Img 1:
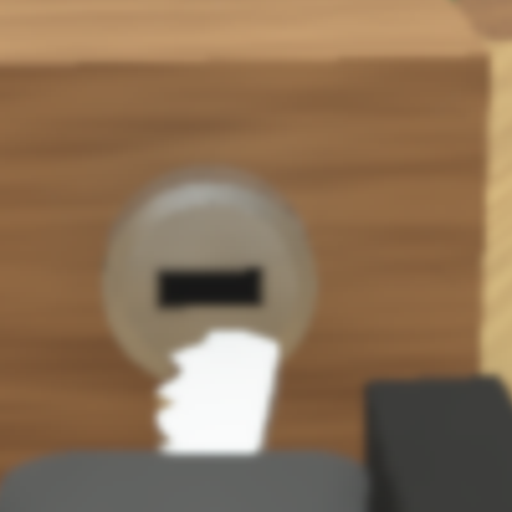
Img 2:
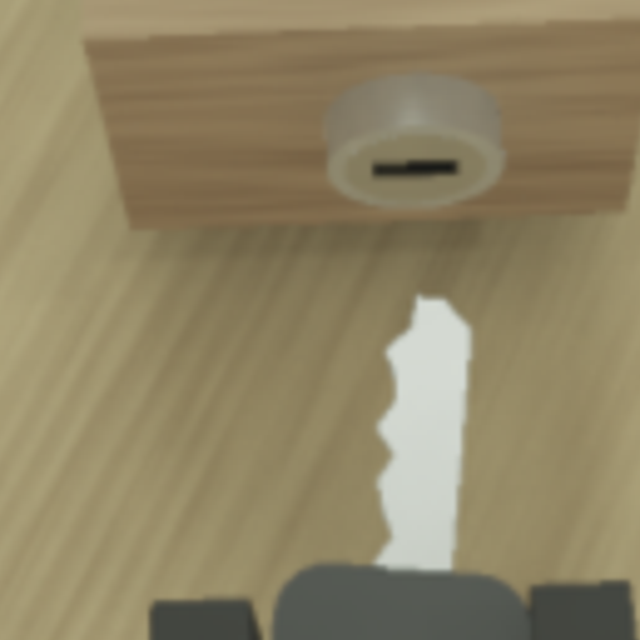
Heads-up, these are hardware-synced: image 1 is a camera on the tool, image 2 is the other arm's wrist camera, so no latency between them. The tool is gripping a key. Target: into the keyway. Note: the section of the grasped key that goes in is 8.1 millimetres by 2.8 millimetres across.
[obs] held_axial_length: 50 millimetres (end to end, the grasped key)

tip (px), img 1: (227, 350)
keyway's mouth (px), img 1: (209, 288)
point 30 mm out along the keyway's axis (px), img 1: (224, 413)
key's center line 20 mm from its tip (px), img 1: (202, 441)
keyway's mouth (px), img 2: (415, 168)
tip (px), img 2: (430, 305)
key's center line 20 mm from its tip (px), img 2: (412, 503)
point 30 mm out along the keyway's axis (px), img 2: (428, 457)
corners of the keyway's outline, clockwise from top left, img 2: (371, 162), (459, 158), (458, 174), (371, 178)
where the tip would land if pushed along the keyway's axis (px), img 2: (423, 171)
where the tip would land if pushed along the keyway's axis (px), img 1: (220, 294)

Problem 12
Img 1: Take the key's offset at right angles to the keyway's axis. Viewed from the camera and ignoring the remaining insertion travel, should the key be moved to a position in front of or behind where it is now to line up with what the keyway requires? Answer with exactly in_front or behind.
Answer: in_front

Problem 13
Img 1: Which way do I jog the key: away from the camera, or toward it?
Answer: toward

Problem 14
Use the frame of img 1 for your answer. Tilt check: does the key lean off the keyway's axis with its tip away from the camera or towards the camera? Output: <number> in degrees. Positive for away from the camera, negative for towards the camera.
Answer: 1

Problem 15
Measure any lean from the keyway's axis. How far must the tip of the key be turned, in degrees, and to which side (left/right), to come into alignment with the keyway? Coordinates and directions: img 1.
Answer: 7 degrees, left

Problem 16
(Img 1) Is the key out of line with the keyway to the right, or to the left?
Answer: right

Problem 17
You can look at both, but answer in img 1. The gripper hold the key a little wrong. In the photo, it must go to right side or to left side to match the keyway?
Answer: Left side
